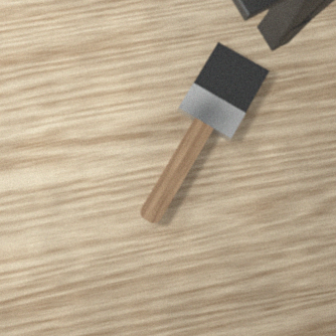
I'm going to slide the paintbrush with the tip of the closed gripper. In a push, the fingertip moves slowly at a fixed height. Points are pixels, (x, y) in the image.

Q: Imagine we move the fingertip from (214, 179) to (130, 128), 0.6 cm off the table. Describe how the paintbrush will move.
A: It slides, and turns clockwise by about 45° (seen from above).
